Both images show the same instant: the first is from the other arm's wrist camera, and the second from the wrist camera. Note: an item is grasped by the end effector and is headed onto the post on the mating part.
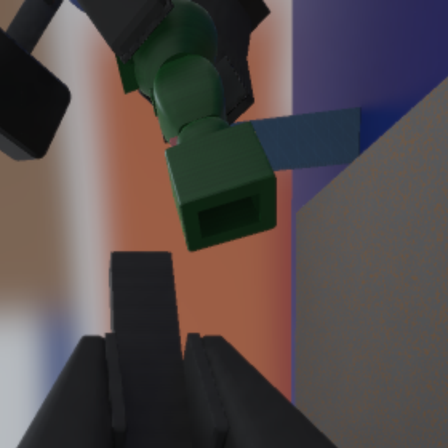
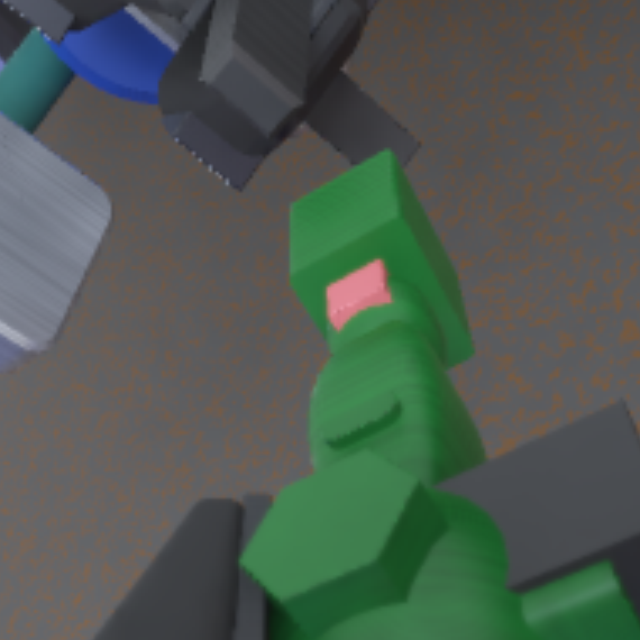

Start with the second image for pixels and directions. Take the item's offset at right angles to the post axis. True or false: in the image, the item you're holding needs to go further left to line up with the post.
True

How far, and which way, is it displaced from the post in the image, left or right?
16.0 mm right

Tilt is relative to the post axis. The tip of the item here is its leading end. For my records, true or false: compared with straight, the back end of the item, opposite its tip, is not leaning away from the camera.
True

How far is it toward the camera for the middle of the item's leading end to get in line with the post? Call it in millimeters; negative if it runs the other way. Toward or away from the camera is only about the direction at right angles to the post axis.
10.7

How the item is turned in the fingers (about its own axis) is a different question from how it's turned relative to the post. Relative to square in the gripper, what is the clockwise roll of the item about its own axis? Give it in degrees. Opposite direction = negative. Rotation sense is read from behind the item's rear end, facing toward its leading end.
-30

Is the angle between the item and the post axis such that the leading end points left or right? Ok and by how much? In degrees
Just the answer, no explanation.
left, 2°

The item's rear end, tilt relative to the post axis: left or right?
right

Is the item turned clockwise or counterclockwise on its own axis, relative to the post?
clockwise

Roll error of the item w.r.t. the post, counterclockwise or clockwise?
clockwise
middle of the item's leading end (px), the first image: (229, 216)
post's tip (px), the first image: (138, 258)
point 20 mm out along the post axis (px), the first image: (133, 182)
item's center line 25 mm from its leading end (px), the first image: (204, 146)
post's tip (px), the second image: (251, 96)
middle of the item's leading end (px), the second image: (375, 242)
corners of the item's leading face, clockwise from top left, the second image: (287, 205), (390, 145), (459, 277), (362, 328)
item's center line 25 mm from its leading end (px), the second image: (387, 346)
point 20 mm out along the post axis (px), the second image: (238, 186)
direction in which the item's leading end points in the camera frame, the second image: [-0.02, -0.68, 0.73]
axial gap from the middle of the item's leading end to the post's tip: 11.9 mm
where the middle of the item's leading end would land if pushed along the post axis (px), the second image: (375, 189)
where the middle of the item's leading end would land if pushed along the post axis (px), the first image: (237, 263)
